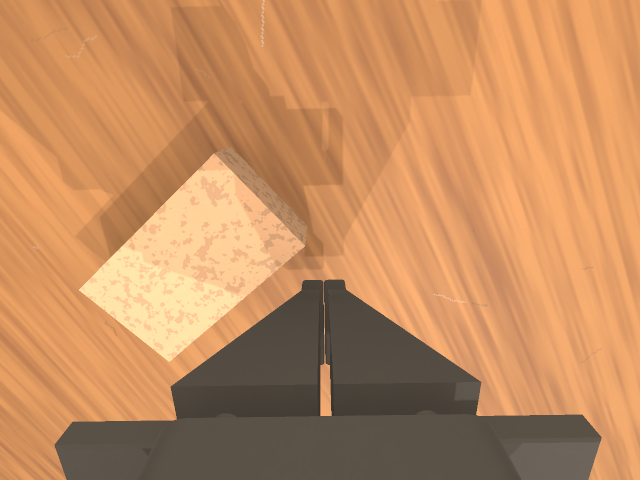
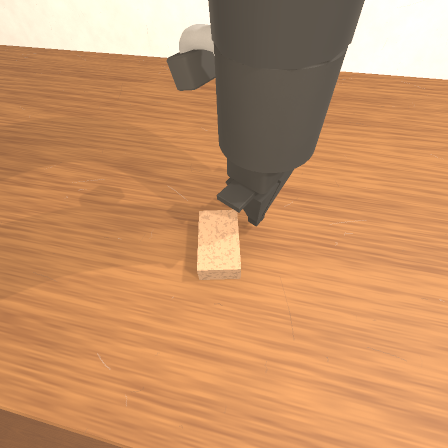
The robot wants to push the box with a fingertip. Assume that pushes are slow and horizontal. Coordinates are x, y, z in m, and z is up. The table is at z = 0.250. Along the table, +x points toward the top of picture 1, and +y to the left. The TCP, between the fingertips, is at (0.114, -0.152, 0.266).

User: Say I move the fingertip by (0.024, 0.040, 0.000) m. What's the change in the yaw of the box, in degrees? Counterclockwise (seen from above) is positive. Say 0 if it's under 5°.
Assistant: 37

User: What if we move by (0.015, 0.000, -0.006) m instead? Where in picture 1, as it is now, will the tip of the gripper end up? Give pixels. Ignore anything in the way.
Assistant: (323, 250)

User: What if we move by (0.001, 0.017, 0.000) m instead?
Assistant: (279, 290)

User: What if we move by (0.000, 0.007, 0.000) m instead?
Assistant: (305, 293)

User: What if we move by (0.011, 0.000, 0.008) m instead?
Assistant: (324, 277)

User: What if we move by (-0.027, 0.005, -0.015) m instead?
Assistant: (311, 333)
